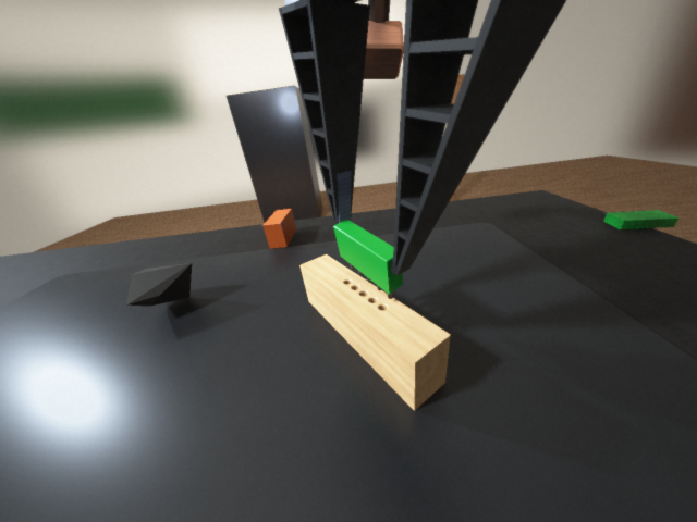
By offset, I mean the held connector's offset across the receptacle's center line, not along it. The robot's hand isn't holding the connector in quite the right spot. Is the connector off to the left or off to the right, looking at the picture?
It's off to the right.

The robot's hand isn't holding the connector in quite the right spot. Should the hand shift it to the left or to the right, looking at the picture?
It should shift it to the left.

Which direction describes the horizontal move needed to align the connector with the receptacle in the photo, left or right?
Left

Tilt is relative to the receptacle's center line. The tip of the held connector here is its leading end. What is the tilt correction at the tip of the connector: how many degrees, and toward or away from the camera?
12° toward the camera

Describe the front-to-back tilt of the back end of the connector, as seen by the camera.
Leaning toward the camera

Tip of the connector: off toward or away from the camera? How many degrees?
Away, 12°

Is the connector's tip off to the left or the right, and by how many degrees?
The right, 2°

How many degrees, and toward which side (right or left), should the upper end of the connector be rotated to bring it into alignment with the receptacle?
2° to the right

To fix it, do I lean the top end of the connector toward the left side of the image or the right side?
Right side

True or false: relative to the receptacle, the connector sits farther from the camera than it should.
True

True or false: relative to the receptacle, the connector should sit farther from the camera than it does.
False
